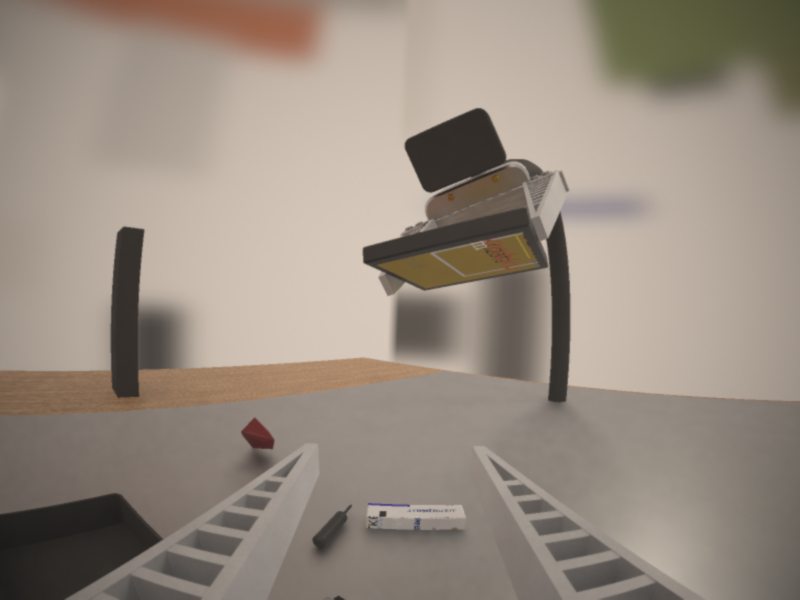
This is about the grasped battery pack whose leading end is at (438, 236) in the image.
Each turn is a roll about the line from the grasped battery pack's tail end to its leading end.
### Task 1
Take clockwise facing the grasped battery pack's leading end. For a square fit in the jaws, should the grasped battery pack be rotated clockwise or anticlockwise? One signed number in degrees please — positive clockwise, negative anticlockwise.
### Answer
-8
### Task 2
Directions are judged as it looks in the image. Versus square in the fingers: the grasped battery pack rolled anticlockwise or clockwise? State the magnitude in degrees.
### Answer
Clockwise, 8 degrees
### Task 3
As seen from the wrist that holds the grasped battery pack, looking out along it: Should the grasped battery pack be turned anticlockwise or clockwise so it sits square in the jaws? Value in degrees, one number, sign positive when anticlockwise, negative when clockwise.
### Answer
-8
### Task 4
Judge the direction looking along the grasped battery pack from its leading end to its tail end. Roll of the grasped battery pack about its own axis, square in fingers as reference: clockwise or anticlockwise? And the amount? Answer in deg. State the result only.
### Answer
Clockwise, 8 degrees
